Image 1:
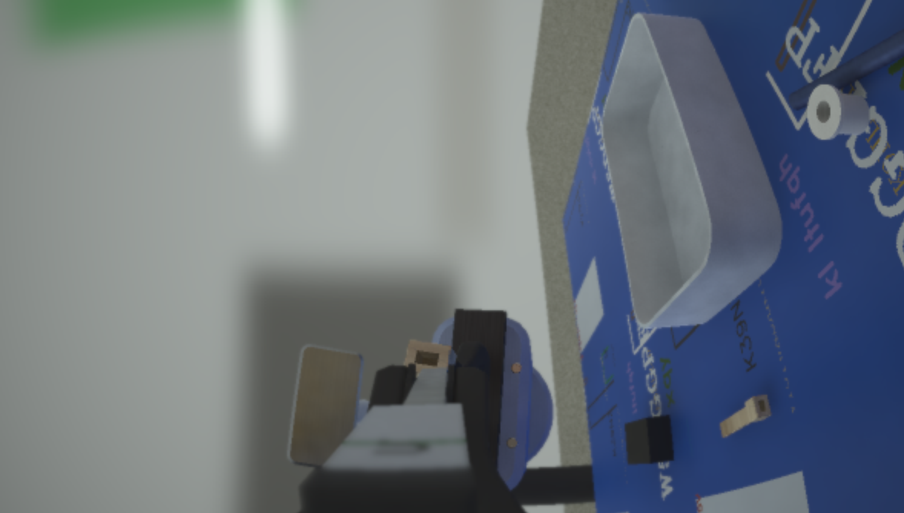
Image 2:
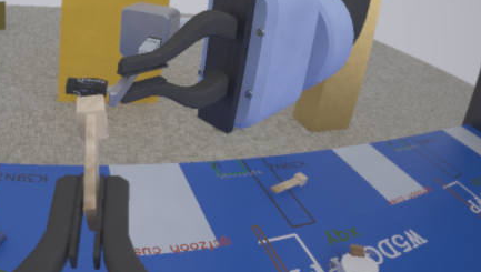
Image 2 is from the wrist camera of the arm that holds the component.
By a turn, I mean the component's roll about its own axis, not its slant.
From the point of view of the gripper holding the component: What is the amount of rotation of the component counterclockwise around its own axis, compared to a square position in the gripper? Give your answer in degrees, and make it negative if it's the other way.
5

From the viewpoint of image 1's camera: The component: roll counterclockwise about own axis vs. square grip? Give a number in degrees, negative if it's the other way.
-5
